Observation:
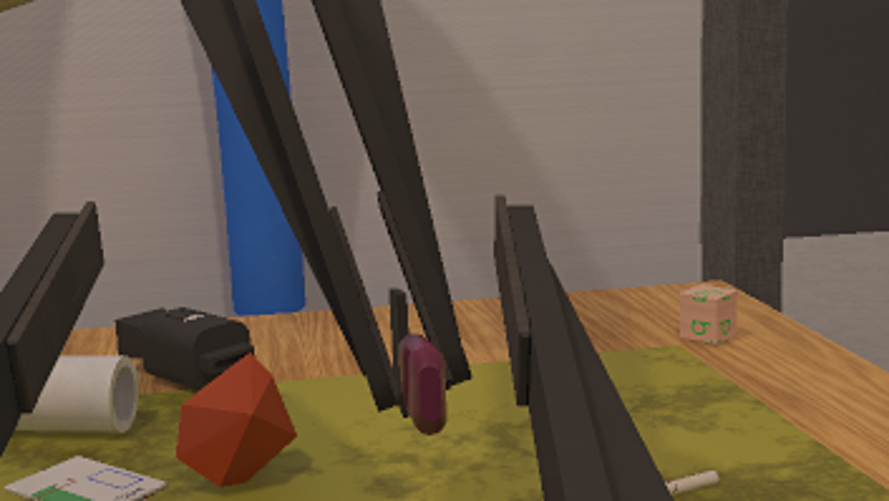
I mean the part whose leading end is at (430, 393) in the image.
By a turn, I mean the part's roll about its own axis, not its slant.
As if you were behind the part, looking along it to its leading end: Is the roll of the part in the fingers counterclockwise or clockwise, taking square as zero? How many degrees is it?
counterclockwise, 16 degrees

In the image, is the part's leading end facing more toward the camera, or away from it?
toward

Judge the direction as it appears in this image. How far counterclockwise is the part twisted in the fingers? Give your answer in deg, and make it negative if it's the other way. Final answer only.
-16

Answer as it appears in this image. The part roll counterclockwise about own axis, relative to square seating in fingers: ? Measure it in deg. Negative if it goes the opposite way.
-16
